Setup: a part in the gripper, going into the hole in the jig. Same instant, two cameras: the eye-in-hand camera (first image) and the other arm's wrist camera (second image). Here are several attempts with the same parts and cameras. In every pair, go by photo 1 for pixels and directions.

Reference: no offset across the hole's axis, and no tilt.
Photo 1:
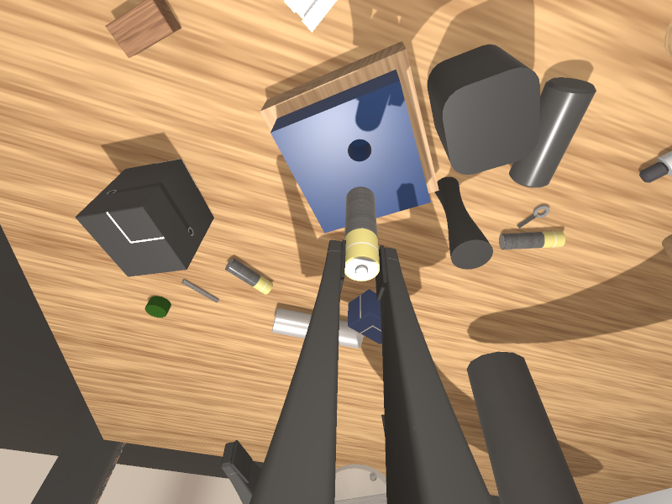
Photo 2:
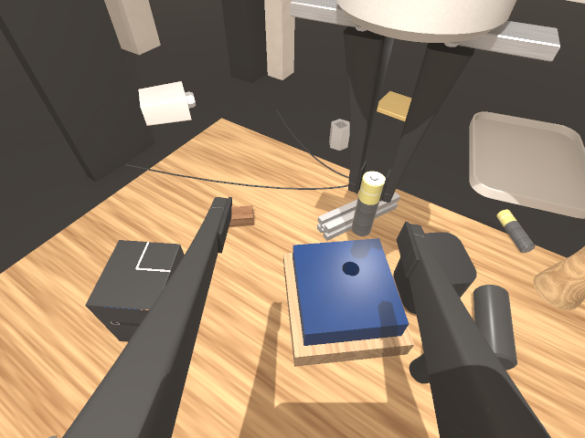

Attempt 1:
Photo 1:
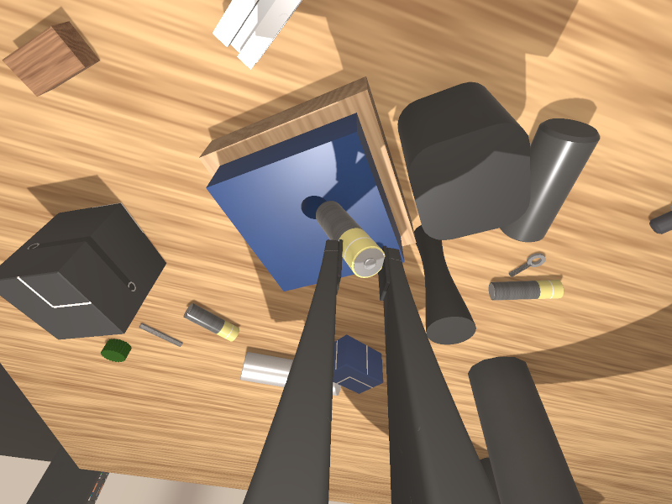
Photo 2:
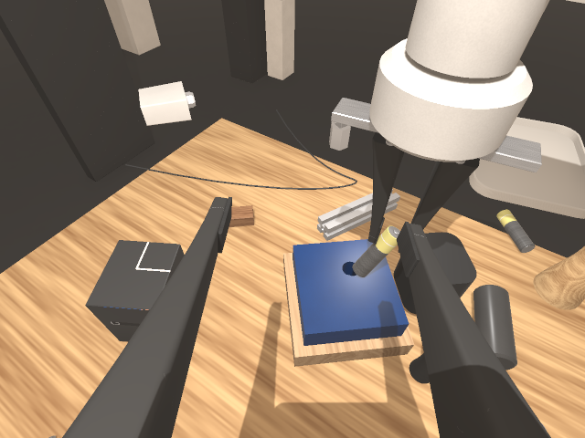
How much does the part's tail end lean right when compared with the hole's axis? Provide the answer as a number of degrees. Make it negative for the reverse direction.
+20

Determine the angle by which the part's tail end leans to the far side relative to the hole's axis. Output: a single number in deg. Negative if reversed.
-15

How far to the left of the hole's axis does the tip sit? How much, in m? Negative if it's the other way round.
-0.0073

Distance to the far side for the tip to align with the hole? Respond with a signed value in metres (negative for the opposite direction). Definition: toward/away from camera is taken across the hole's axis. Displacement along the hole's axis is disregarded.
-0.0005

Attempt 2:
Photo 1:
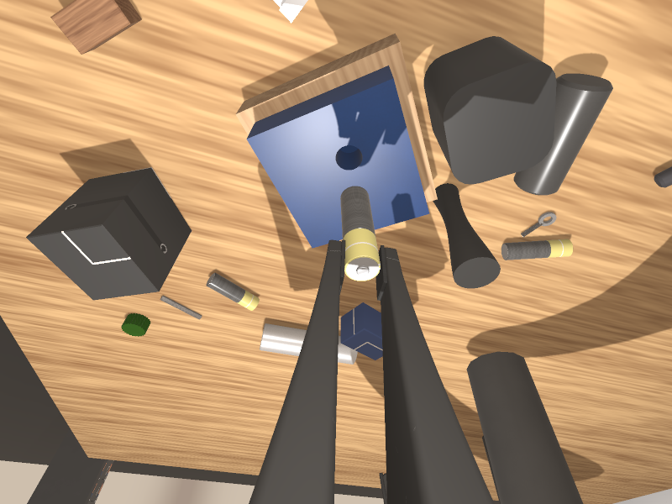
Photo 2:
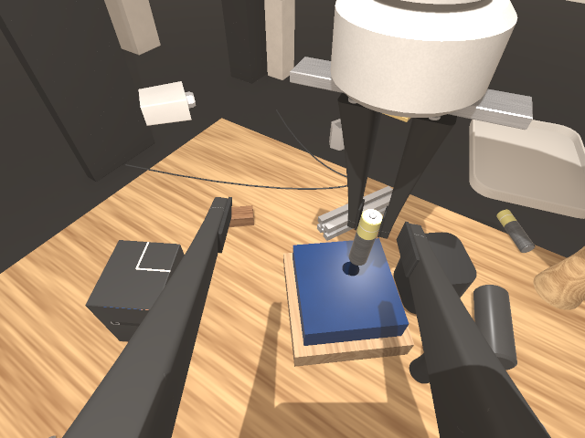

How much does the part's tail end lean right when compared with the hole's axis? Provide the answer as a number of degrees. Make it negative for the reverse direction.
+2

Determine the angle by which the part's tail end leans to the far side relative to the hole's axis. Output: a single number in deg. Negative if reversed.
0

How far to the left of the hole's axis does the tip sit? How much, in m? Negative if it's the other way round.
-0.0023

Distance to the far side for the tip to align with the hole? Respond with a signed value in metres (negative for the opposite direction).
-0.0076

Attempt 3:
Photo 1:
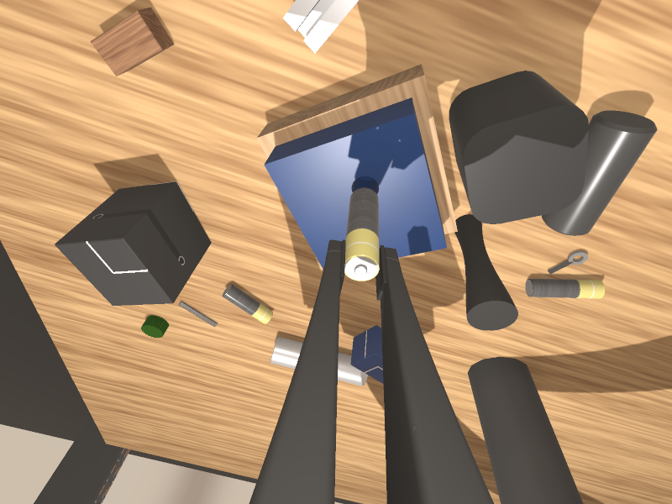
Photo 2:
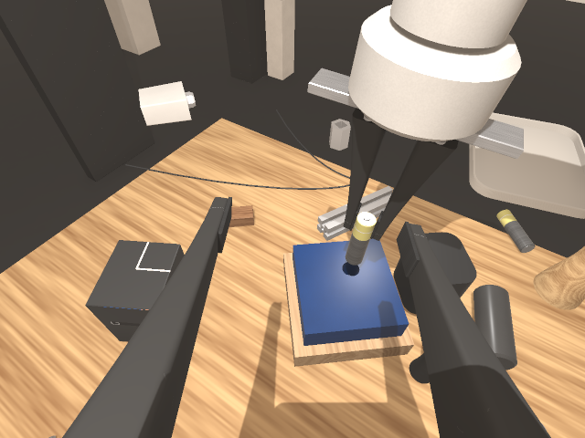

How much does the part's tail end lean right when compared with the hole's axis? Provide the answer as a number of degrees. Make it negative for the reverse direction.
+2

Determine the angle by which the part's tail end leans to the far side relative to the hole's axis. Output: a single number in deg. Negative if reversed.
0

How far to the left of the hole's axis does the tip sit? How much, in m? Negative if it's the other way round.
-0.0002

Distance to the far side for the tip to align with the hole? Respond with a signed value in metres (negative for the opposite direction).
+0.0017
